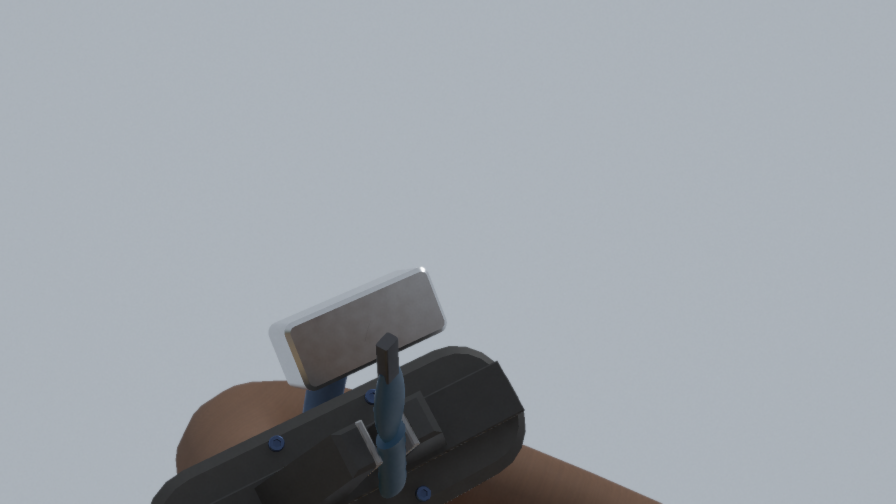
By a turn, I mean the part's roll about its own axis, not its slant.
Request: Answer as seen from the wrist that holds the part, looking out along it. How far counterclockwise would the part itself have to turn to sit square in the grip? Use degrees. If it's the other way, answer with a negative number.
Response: 22
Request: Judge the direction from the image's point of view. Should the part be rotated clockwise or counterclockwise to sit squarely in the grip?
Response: Clockwise
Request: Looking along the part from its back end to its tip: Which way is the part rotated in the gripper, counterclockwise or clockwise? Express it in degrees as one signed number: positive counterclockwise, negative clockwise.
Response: -22
